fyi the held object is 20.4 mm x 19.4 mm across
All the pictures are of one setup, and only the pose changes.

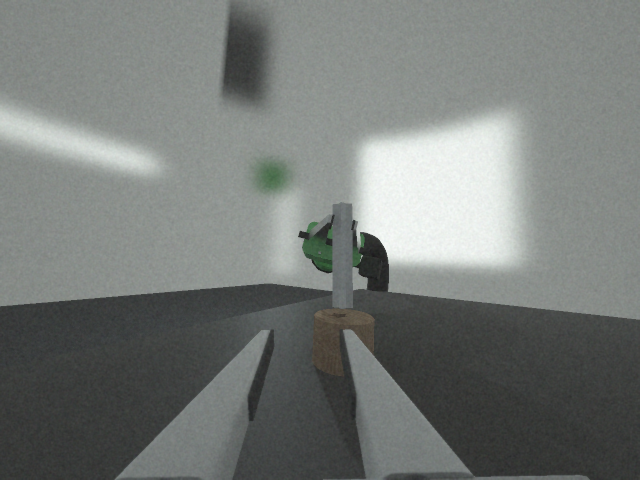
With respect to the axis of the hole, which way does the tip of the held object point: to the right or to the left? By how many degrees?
2.1 degrees right
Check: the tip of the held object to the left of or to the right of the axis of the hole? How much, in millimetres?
3.5 mm right
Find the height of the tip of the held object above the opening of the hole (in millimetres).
9.9

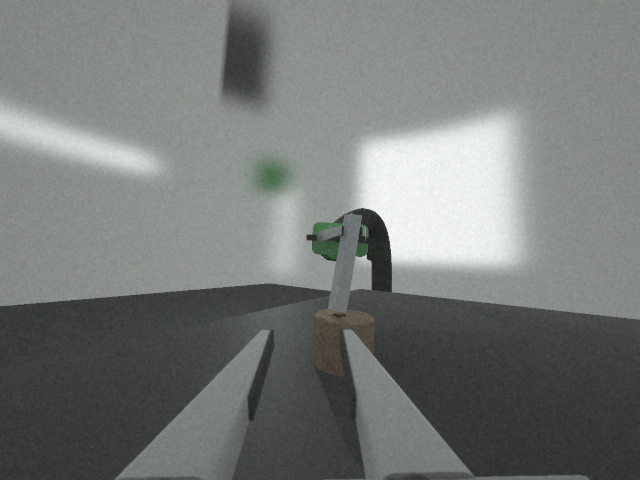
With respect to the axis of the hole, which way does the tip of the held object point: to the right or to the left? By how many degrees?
7.8 degrees left
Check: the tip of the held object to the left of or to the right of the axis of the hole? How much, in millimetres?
1.3 mm left
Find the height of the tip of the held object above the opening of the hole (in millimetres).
4.1

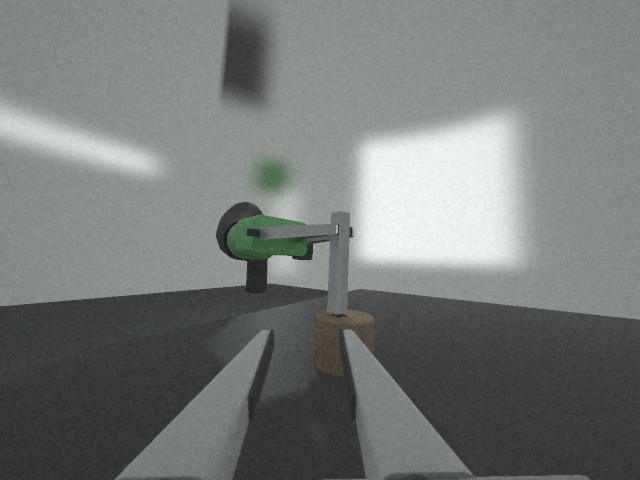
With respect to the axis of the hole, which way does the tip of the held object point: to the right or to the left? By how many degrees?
0.0 degrees
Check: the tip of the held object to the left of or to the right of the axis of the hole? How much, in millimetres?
2.0 mm left
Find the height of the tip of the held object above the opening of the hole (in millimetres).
2.6
